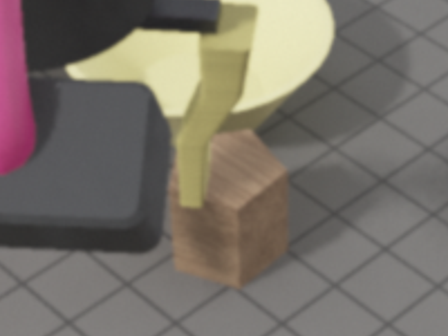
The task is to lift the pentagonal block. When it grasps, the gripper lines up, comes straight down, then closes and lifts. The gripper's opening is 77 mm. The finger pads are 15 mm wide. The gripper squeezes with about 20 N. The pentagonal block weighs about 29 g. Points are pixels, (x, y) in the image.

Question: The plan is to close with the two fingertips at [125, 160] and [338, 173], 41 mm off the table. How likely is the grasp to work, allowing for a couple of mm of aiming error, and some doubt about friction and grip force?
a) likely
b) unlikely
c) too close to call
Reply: c
